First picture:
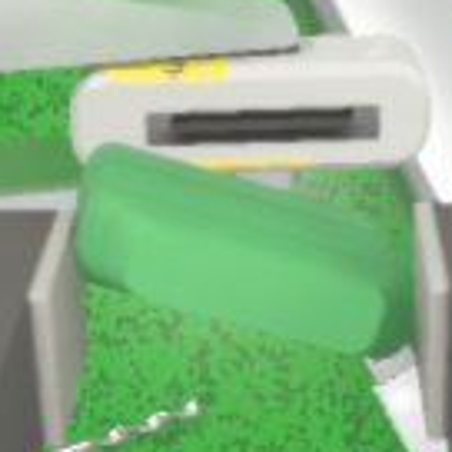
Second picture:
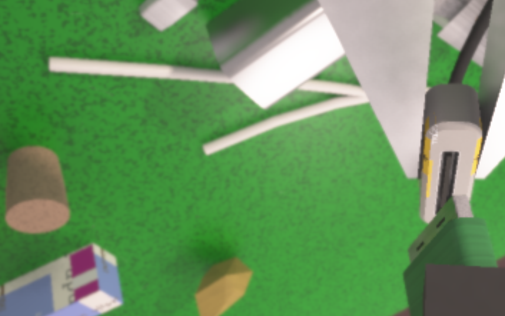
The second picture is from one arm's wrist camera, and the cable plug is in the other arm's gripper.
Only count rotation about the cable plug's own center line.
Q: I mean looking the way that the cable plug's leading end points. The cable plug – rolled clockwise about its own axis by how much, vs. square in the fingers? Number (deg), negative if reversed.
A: 19
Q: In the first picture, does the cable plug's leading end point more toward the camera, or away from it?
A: Away
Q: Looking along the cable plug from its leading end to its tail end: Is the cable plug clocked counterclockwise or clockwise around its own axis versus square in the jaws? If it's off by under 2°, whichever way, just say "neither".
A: Counterclockwise
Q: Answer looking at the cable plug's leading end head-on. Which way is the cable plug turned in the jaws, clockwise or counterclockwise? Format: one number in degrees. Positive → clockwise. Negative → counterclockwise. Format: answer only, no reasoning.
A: -19
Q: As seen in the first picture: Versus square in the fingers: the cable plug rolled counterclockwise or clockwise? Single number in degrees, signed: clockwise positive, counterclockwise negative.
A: 19
